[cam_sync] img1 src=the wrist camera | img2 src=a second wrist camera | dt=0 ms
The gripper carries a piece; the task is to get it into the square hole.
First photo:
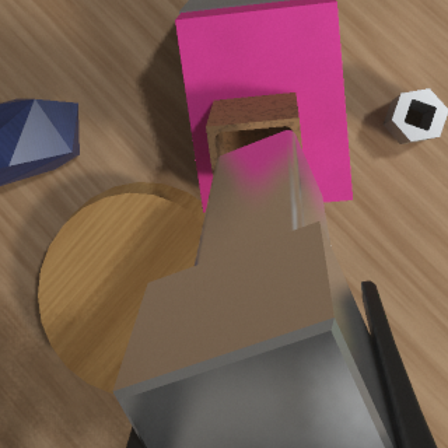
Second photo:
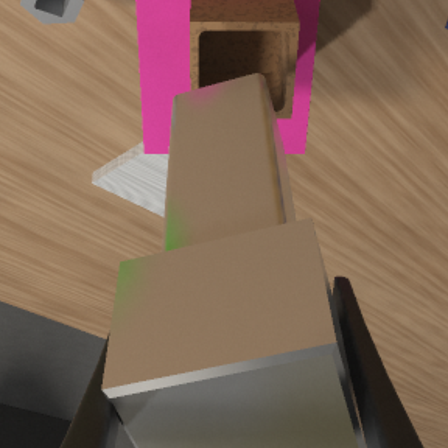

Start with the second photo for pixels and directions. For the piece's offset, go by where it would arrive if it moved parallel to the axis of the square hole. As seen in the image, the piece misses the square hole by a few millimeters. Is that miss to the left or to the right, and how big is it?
To the left, 5 mm

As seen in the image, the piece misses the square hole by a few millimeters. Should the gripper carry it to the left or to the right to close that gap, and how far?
To the right, 5 mm

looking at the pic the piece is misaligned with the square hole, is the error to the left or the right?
to the left

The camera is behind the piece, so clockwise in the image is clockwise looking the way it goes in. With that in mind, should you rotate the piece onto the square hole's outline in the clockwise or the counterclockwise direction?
Rotate it in the clockwise direction.

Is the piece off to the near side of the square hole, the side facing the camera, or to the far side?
far

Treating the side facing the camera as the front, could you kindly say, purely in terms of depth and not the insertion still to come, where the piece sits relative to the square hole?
Behind it

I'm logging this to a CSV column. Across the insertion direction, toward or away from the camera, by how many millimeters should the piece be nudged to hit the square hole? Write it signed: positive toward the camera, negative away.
4

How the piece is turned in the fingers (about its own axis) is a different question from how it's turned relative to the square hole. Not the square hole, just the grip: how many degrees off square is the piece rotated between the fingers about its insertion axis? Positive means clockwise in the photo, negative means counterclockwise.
-16.8°

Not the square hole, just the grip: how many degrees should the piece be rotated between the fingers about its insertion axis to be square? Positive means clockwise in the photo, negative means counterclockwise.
16.8°

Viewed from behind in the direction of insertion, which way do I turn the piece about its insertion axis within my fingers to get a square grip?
Clockwise
